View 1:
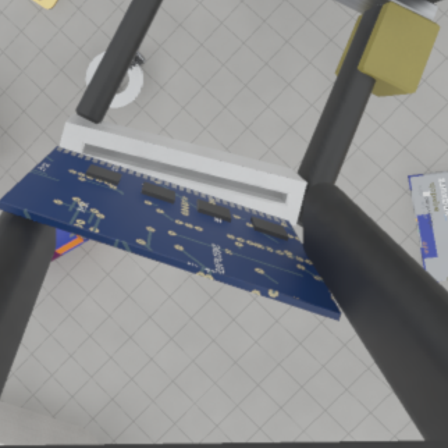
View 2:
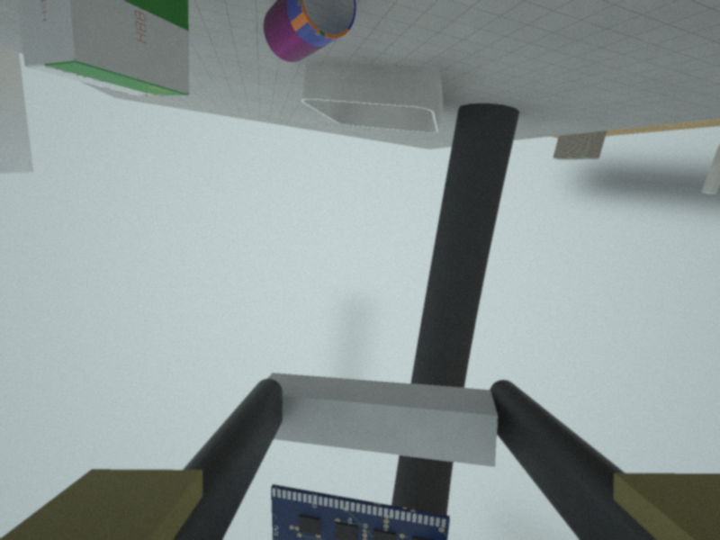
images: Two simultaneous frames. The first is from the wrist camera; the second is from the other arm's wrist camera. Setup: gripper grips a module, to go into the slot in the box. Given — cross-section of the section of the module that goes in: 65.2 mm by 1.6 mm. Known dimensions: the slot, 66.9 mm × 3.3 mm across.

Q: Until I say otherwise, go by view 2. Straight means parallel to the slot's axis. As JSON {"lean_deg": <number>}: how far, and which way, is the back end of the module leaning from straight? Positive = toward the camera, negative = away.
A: {"lean_deg": -2}

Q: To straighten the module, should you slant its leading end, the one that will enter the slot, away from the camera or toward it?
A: away

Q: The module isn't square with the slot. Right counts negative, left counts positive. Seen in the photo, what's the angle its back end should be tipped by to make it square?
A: -4°

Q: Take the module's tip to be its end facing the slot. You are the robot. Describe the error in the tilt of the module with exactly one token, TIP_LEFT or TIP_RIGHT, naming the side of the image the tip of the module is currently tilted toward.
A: TIP_RIGHT

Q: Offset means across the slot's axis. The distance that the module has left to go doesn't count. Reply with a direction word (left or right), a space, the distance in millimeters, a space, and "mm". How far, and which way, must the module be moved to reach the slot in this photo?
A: right 7.2 mm

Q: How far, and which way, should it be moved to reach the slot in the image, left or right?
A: 7.2 mm right

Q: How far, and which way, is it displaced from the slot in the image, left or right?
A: 7.2 mm left
